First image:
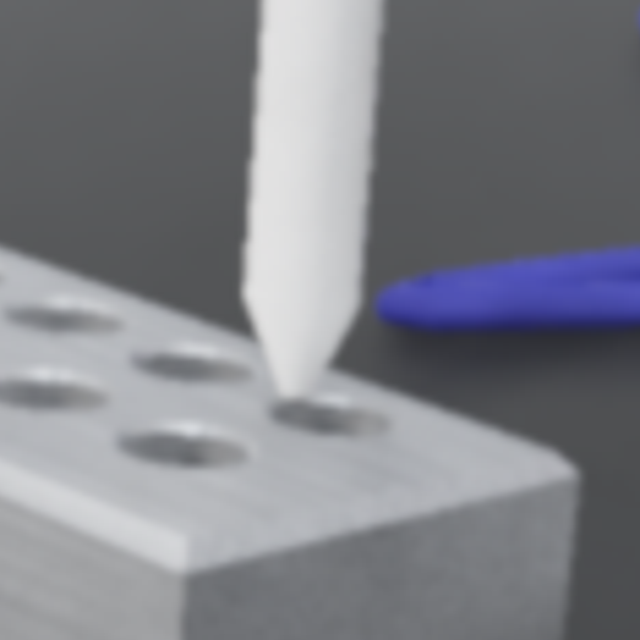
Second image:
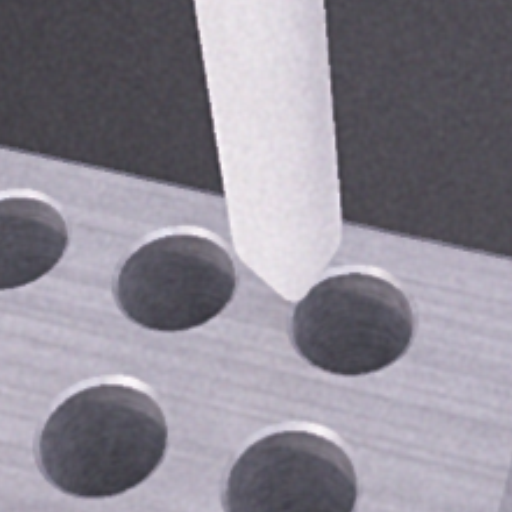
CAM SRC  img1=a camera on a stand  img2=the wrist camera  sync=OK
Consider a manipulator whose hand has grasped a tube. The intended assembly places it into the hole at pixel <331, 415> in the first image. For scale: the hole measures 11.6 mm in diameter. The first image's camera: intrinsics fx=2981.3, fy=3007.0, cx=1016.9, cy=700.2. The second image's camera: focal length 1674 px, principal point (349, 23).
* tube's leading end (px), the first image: (295, 393)
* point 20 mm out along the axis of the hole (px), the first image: (348, 204)
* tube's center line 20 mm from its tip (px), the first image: (310, 184)
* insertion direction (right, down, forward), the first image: [-0.16, 0.92, 0.35]
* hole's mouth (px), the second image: (352, 319)
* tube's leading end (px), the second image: (294, 290)
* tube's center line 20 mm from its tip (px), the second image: (278, 156)
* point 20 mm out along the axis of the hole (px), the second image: (341, 185)
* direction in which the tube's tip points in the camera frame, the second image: [0.05, 0.70, 0.71]
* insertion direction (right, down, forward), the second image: [0.05, 0.70, 0.71]
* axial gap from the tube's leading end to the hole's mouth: 0.1 mm
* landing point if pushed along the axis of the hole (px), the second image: (294, 291)
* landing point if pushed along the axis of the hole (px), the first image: (295, 395)
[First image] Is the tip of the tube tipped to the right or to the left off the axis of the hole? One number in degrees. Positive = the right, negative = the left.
0
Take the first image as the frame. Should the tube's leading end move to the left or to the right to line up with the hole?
right
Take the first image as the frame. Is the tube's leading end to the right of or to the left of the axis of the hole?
left
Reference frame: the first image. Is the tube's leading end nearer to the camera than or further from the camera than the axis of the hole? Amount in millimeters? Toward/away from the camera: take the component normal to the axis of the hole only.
further, 5.5 mm
